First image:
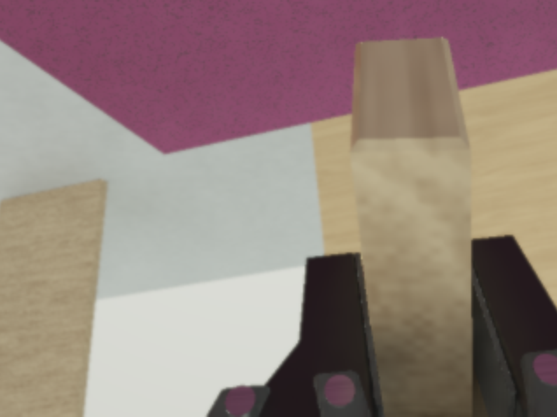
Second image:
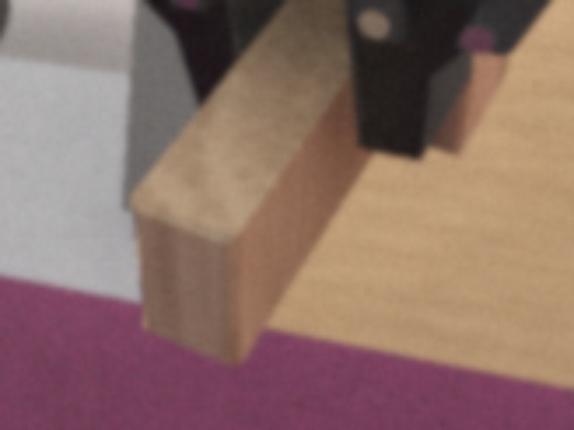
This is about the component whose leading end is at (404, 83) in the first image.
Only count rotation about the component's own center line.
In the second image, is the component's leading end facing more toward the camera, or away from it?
toward
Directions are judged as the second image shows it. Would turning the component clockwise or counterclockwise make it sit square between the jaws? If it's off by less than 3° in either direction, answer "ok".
counterclockwise
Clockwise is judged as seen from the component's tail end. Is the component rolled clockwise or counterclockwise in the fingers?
counterclockwise
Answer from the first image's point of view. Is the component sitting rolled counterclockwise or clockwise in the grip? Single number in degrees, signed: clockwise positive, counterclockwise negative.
8
